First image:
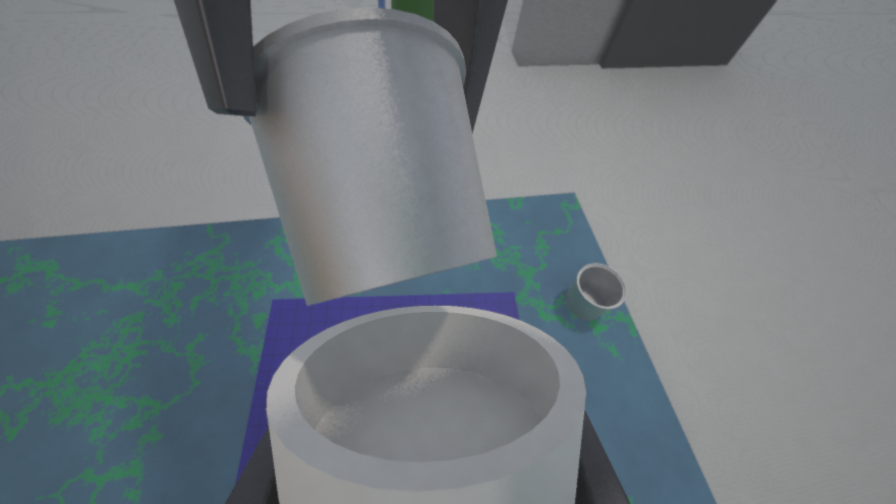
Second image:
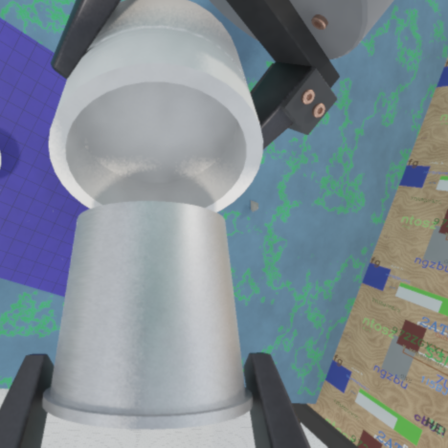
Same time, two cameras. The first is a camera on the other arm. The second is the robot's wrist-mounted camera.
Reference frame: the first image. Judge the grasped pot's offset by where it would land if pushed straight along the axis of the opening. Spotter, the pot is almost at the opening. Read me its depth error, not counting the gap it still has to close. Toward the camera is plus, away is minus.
-8.3 mm
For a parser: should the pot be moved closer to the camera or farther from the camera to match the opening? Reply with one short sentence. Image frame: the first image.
It should be moved closer to the camera.
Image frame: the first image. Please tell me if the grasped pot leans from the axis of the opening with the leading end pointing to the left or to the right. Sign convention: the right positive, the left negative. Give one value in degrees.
12.9
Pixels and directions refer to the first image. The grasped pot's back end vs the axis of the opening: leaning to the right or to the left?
left
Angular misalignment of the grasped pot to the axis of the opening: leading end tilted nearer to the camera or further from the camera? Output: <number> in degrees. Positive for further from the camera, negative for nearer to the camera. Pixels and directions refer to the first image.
-17.8
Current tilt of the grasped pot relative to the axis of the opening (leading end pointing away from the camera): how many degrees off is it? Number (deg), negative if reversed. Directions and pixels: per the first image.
-17.8
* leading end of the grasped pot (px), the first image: (405, 280)
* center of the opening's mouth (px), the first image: (429, 361)
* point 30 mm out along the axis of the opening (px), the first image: (427, 221)
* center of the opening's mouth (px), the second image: (156, 163)
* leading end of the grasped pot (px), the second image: (151, 224)
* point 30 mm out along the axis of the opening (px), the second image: (155, 248)
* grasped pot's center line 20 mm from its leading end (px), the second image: (150, 295)
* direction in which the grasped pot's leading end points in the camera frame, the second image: [0.01, -0.95, 0.31]
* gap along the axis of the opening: 15.5 mm
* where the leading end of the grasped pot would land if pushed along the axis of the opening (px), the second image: (152, 186)
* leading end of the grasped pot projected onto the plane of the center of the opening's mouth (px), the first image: (407, 343)
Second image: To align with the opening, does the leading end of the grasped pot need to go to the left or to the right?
right
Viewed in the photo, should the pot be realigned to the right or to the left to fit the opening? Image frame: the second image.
Right
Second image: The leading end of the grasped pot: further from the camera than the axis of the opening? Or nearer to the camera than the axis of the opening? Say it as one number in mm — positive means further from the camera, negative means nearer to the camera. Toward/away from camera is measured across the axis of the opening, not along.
9.6
